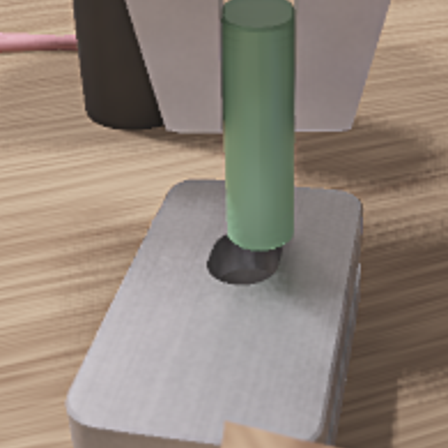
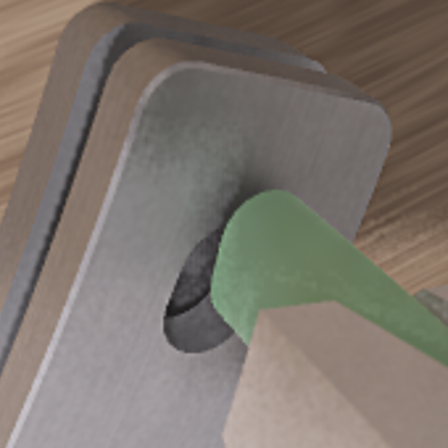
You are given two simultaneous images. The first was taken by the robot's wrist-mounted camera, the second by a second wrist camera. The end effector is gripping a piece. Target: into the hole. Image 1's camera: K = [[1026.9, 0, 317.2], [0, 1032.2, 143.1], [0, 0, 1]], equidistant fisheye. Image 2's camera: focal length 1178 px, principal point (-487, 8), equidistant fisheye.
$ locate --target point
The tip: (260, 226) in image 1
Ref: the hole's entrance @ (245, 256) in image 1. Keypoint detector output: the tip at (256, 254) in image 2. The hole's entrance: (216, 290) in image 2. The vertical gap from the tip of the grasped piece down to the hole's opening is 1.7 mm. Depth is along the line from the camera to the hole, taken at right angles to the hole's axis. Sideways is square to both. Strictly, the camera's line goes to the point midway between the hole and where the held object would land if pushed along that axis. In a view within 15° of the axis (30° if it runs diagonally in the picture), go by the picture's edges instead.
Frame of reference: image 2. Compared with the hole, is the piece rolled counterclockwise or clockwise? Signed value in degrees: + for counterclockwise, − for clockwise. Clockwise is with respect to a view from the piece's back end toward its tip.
10

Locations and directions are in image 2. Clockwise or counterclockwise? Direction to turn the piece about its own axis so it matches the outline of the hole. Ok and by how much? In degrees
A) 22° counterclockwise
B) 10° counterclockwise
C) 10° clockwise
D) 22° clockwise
C
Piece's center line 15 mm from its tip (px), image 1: (259, 115)
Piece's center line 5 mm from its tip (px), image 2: (287, 284)
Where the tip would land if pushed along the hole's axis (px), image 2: (246, 244)
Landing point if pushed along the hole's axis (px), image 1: (260, 238)

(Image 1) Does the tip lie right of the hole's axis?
Yes

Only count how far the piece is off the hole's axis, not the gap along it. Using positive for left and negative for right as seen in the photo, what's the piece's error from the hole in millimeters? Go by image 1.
-2 mm
